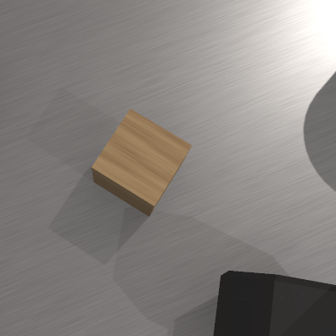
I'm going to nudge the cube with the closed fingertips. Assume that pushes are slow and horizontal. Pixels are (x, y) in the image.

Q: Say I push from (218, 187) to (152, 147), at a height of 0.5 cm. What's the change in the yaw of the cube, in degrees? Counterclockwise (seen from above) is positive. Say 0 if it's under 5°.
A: 46
